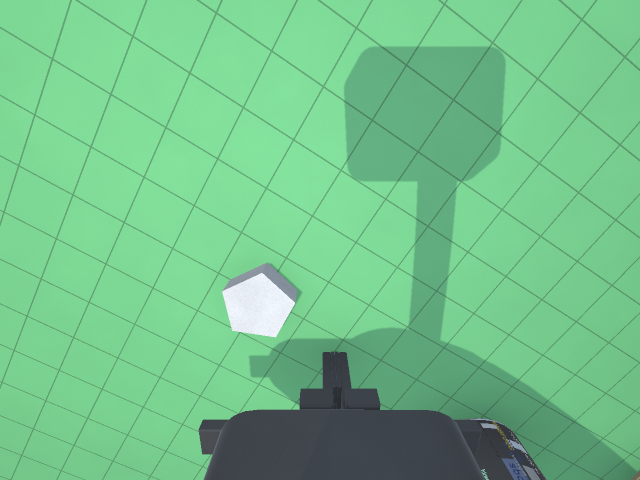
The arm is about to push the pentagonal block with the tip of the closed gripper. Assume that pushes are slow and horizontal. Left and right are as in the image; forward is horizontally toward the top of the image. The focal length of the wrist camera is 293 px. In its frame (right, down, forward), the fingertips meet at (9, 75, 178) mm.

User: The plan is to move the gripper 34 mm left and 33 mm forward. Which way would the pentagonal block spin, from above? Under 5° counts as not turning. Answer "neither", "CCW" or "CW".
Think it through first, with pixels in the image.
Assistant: The push goes from (334, 363) to (276, 315).
In the image, it goes mostly left.
The center of mass is at (260, 300).
The push's line passes through the center of mass.
Pushing left, through the center of mass, slides it with almost no turn.
Answer: neither
